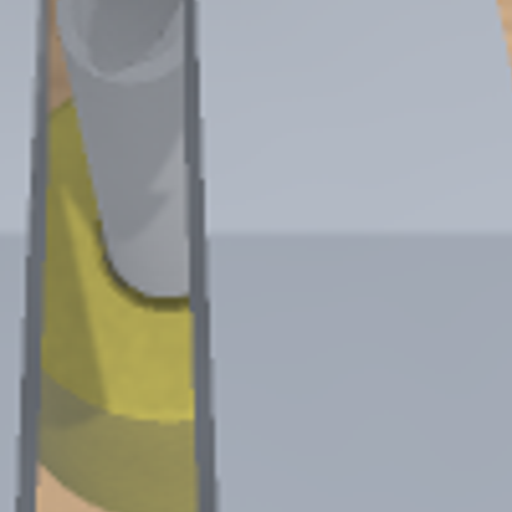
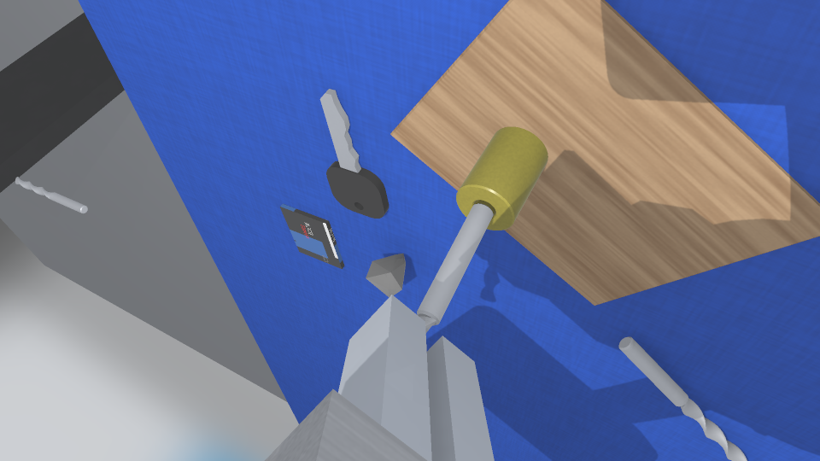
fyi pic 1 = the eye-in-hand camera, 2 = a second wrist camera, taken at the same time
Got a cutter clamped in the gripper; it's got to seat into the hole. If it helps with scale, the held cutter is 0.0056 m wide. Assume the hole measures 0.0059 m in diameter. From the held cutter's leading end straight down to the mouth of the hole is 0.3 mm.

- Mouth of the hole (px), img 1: [166, 238]
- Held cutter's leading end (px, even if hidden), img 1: [168, 238]
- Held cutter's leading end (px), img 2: [483, 209]
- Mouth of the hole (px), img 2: [484, 209]
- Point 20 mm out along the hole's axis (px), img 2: [447, 270]
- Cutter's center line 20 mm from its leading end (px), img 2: [450, 273]
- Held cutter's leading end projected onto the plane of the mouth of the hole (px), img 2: [484, 209]
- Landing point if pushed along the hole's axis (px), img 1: [168, 239]
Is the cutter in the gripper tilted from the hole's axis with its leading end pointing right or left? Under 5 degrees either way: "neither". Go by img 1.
neither
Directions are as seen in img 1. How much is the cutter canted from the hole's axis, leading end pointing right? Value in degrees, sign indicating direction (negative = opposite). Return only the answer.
3.2
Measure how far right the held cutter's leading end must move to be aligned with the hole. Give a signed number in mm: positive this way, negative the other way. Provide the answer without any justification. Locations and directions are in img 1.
-0.1
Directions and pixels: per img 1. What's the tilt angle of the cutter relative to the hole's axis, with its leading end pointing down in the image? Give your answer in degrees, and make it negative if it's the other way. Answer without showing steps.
-0.1
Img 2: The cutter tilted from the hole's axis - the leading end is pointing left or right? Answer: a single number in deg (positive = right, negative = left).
-3.1
